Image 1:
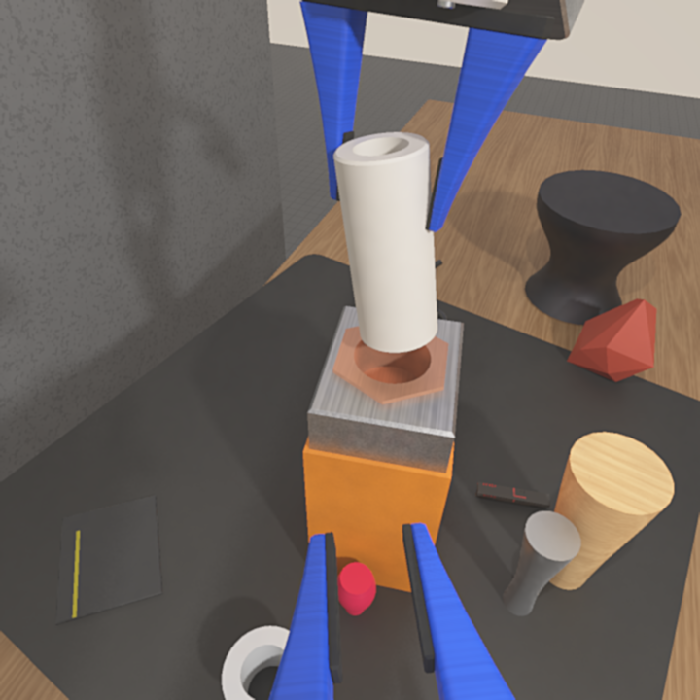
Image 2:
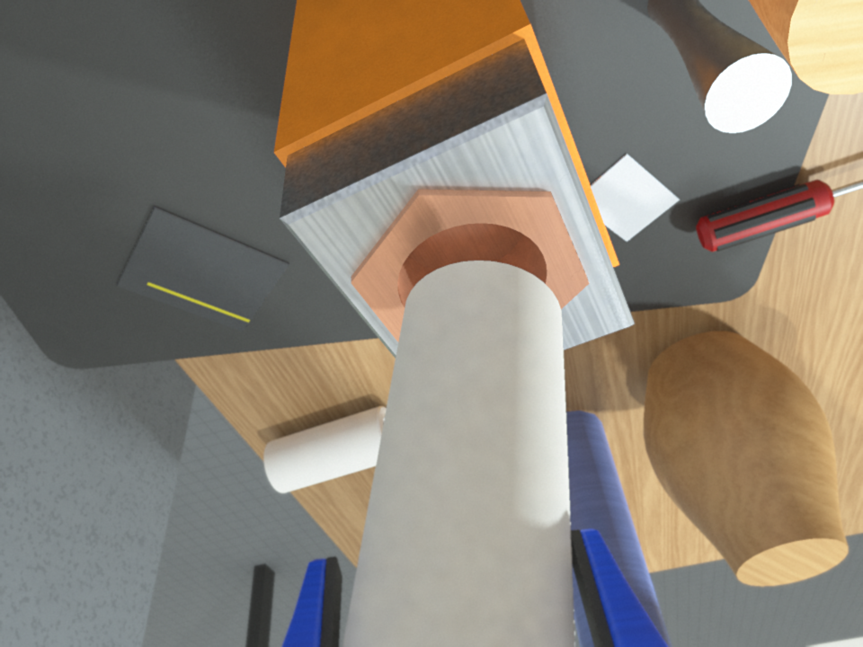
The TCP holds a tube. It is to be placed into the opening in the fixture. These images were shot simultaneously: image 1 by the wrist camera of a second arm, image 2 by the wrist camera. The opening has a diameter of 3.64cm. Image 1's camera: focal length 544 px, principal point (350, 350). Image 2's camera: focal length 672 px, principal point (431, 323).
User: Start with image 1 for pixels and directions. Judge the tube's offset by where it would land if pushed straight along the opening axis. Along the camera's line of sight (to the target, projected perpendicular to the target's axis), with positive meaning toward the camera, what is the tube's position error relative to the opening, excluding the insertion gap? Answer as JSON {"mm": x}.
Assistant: {"mm": -2}
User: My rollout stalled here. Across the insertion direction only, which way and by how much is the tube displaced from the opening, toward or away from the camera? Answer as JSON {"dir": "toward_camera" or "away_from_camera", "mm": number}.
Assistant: {"dir": "away_from_camera", "mm": 2}
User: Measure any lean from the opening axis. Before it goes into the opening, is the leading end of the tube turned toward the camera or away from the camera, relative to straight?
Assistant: toward
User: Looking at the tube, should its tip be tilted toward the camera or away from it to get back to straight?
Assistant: away
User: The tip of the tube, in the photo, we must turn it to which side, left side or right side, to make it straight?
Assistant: left
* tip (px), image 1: (398, 328)
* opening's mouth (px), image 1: (392, 355)
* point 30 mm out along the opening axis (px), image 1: (397, 305)
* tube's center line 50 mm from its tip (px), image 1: (388, 226)
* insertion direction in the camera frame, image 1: [-0.02, 0.74, 0.68]
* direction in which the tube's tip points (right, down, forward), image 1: [0.13, 0.80, 0.59]
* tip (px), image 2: (482, 319)
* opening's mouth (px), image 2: (472, 283)
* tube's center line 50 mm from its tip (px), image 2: (467, 527)
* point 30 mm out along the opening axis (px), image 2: (489, 379)
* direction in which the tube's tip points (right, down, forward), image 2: [0.10, -0.72, 0.68]
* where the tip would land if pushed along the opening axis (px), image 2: (473, 275)
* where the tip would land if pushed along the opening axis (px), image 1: (395, 353)
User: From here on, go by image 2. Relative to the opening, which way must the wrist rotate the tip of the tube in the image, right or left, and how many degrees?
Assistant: Left, 10.4 degrees
